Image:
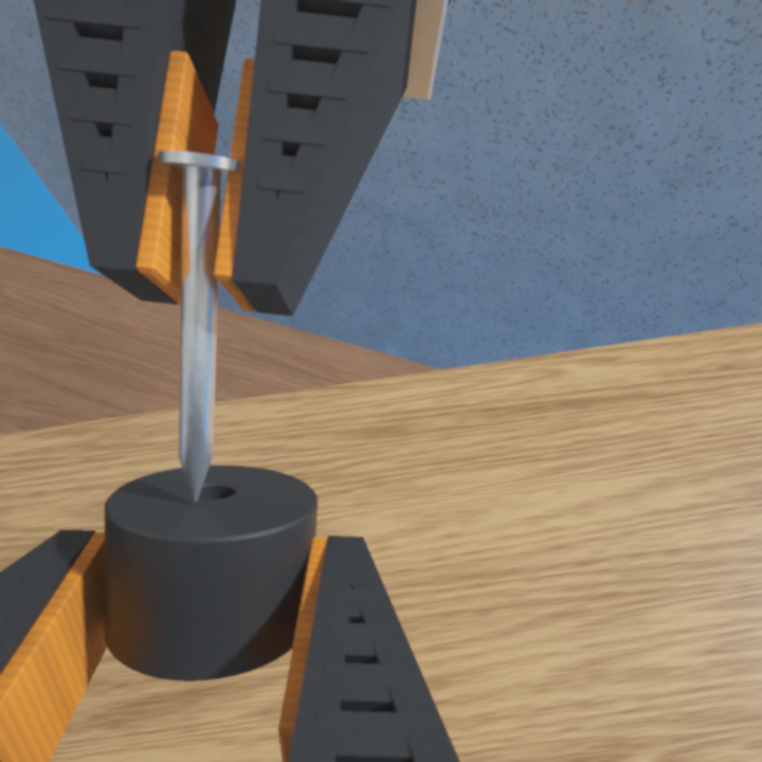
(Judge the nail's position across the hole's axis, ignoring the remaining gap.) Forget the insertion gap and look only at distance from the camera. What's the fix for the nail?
Move it away from the camera.
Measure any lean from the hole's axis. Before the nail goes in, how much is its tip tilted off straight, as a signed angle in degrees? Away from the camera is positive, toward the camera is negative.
+5.3°
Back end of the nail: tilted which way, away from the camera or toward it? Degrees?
Toward the camera, 5.3°
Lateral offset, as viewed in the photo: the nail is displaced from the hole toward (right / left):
Left
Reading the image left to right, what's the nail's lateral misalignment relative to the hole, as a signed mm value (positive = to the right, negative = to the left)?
-2 mm
